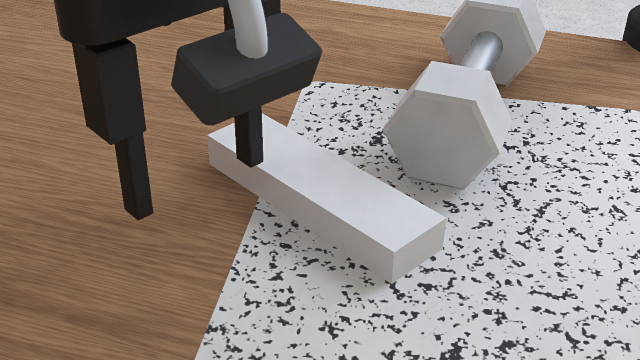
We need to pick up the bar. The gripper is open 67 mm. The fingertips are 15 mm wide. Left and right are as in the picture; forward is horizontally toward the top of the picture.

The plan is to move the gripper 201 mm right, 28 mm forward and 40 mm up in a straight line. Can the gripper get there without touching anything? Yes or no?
No
